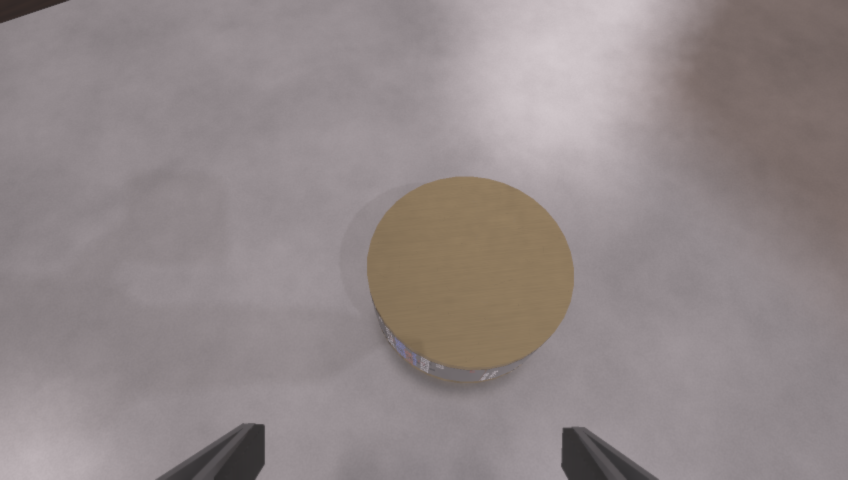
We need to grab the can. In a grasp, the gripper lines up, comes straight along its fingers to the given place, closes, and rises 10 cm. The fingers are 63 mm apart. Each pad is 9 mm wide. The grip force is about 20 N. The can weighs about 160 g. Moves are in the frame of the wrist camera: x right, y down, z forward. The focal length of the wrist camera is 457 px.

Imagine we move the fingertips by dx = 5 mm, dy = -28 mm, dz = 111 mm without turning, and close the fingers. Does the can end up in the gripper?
No

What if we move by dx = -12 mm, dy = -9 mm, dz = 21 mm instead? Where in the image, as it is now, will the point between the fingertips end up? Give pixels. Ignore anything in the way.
[368, 374]
